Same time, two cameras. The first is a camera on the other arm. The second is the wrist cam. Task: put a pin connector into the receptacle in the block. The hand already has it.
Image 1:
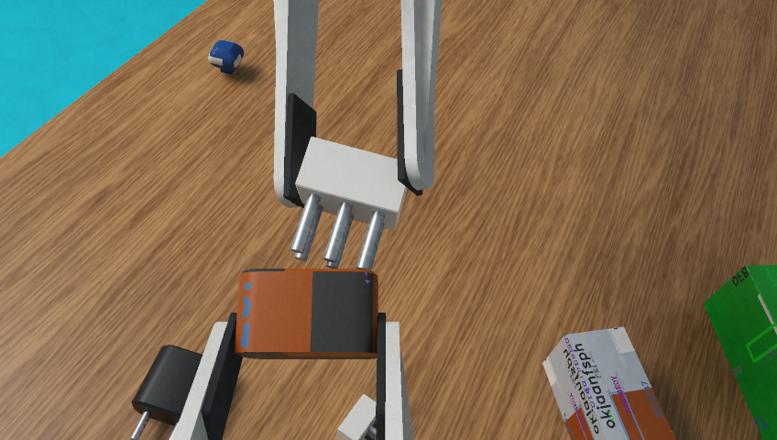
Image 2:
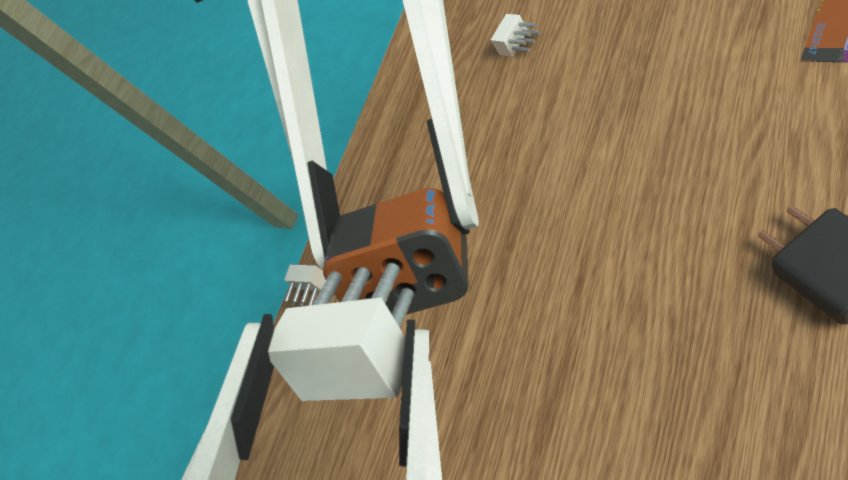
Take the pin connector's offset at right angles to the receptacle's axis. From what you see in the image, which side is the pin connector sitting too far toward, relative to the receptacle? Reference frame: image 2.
The left

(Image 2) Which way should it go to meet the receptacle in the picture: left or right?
Right

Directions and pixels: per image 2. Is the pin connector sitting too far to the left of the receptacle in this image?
Yes

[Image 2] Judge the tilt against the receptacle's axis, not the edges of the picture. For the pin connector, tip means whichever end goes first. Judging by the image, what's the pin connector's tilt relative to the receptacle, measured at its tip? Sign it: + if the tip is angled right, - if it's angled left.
13°

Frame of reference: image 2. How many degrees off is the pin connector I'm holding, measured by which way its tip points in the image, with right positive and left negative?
13°

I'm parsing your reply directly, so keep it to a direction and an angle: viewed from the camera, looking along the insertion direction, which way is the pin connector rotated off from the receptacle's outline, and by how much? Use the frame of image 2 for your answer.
counterclockwise 2°

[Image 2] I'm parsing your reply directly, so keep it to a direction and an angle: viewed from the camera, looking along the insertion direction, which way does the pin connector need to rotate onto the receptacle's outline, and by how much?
clockwise 2°

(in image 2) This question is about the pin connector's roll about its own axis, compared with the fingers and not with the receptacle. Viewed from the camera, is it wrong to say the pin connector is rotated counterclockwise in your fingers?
No

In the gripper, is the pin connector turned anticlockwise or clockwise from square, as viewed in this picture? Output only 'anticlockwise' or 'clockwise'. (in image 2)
anticlockwise

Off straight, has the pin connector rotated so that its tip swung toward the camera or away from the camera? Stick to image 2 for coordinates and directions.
Toward the camera

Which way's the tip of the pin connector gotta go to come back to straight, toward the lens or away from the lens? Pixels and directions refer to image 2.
Away
